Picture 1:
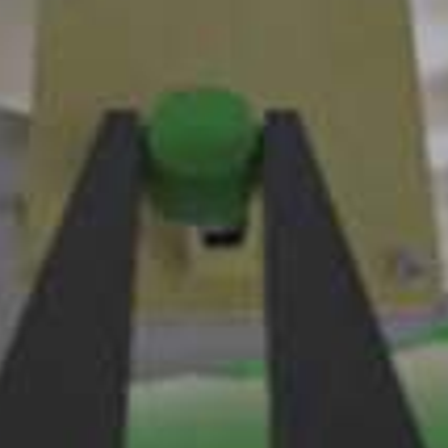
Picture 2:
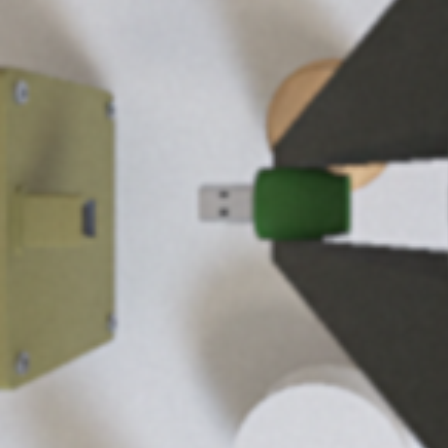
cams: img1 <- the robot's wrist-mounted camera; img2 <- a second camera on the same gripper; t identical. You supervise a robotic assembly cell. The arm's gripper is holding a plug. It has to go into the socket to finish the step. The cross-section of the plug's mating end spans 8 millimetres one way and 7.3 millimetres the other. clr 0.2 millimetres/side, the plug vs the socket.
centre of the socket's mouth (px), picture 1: (222, 223)
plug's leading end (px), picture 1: (200, 201)
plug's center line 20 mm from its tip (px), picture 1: (201, 157)
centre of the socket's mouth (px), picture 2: (88, 219)
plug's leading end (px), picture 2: (201, 203)
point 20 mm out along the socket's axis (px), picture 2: (177, 219)
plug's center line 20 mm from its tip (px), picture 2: (297, 204)
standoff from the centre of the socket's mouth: 26 mm
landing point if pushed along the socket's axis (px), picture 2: (82, 202)
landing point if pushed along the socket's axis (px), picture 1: (200, 247)
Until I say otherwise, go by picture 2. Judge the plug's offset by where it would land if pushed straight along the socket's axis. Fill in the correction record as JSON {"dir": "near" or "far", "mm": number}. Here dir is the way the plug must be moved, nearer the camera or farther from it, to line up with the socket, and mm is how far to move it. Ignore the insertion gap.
{"dir": "far", "mm": 4}
